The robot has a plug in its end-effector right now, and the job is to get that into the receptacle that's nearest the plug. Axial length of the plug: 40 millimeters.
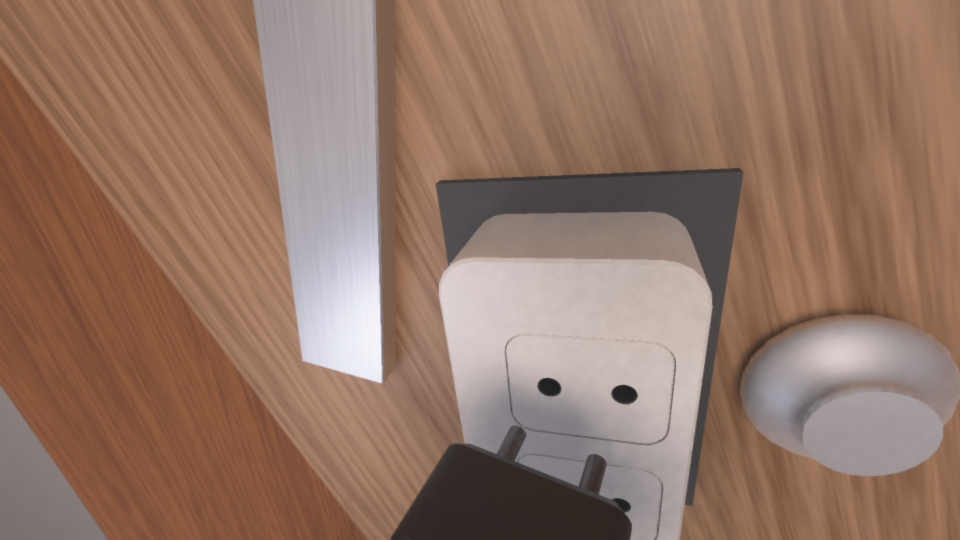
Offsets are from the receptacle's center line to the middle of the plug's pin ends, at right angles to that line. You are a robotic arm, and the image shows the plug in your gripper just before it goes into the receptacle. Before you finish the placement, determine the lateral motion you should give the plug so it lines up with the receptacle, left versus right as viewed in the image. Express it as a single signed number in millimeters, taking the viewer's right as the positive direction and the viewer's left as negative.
+5.3 mm
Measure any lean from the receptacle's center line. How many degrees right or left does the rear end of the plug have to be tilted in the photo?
10° right.
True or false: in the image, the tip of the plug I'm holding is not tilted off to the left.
True
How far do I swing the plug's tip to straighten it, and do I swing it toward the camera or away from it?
5°, away from the camera
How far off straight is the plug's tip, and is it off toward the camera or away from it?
5°, toward the camera
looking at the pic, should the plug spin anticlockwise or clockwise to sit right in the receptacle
anticlockwise
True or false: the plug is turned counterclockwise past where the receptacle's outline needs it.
False
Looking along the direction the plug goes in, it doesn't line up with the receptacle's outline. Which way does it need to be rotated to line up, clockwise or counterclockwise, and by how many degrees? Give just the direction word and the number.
counterclockwise 6
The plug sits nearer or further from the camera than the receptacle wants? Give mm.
Further, 3.2 mm.
